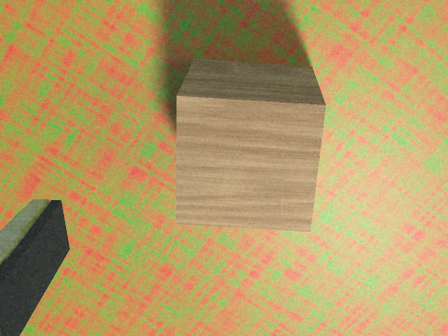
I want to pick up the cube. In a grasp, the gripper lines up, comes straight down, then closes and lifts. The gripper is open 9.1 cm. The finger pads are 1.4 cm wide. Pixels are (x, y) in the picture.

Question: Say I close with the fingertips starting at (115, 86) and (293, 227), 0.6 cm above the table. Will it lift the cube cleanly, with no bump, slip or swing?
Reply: No
